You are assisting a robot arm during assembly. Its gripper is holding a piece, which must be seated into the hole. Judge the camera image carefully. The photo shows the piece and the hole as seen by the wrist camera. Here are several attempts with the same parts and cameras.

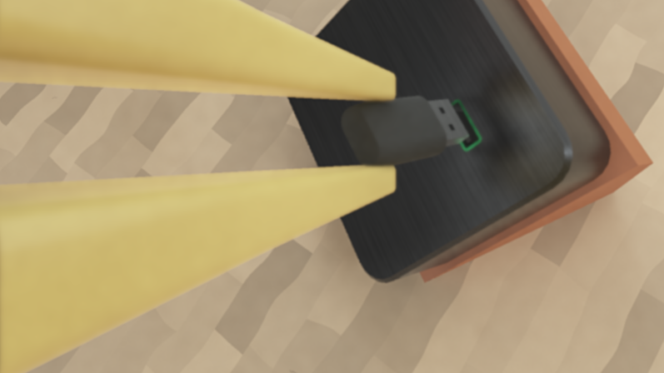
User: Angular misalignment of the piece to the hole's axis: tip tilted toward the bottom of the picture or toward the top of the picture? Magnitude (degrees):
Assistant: up, 6.2 degrees
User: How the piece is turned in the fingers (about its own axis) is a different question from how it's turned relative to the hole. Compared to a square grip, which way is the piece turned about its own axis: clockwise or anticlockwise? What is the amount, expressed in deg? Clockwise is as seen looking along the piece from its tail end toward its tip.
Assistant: anticlockwise, 31.3 degrees

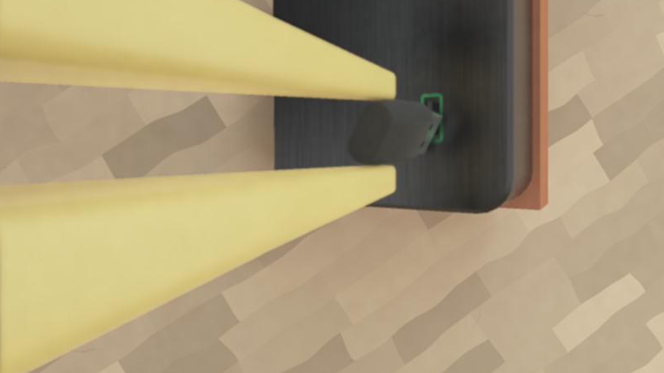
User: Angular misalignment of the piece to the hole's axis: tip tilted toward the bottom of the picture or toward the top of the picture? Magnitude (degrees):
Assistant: 0.0 degrees
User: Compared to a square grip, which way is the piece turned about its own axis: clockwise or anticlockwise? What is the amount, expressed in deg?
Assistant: clockwise, 27.6 degrees

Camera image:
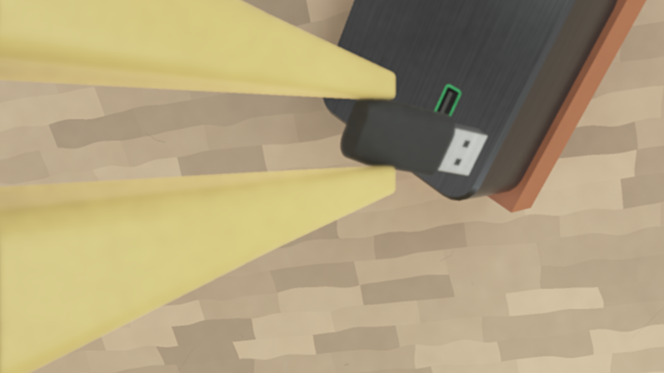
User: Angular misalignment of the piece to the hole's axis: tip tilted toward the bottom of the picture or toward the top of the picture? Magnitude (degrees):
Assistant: down, 9.5 degrees
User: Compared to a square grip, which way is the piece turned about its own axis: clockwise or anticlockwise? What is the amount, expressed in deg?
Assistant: clockwise, 26.4 degrees

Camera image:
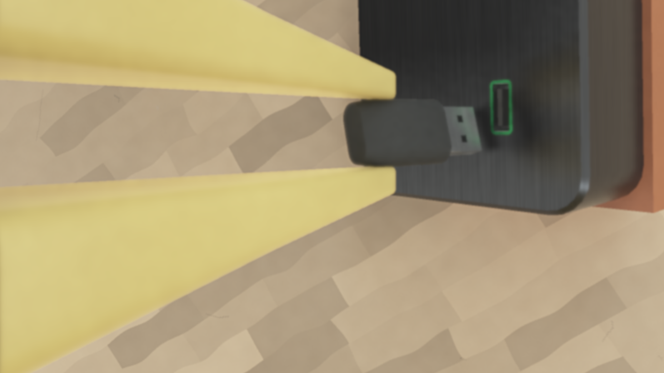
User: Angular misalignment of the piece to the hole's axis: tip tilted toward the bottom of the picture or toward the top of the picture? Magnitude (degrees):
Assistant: down, 1.6 degrees
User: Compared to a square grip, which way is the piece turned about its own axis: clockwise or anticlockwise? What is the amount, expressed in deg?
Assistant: anticlockwise, 15.2 degrees

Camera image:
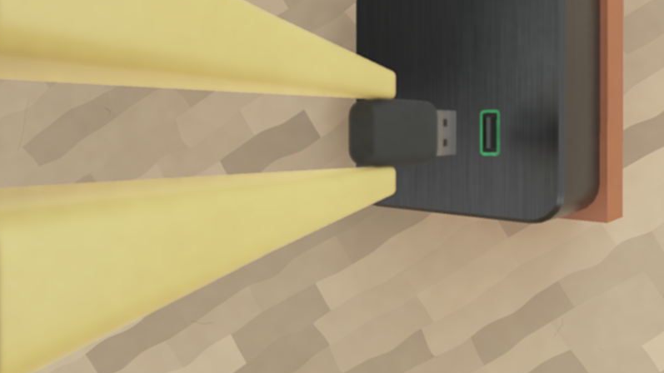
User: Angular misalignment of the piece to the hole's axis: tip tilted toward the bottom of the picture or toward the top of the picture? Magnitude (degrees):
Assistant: 0.0 degrees
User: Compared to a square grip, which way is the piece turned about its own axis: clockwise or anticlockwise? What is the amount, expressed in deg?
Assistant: 0.0 degrees

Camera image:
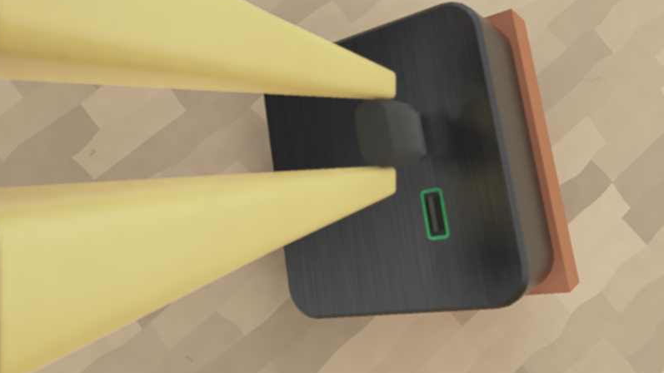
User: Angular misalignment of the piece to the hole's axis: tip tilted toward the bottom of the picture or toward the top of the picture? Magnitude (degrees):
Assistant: up, 2.8 degrees
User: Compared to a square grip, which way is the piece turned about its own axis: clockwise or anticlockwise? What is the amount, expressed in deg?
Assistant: anticlockwise, 11.2 degrees

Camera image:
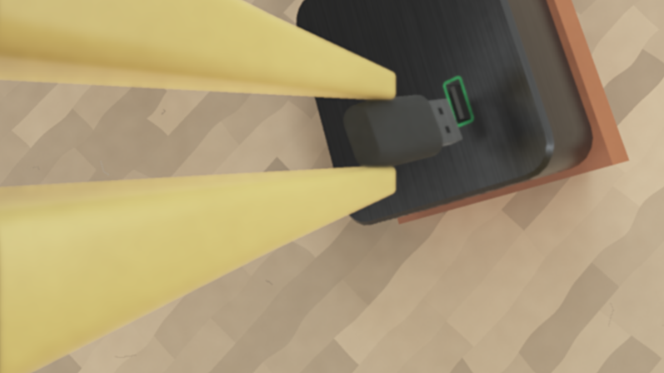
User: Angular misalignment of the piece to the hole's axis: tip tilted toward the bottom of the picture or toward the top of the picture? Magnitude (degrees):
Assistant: up, 3.8 degrees
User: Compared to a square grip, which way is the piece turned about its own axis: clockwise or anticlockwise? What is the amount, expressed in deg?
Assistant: anticlockwise, 20.7 degrees

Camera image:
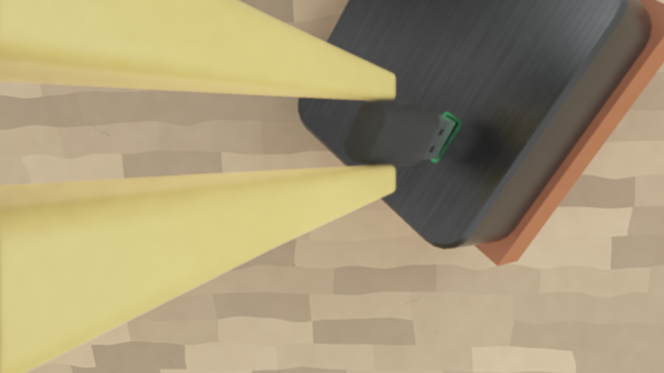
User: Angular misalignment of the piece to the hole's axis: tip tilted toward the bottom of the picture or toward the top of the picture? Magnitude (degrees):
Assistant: up, 2.6 degrees
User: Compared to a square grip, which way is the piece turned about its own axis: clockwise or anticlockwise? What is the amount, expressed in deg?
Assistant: clockwise, 29.7 degrees
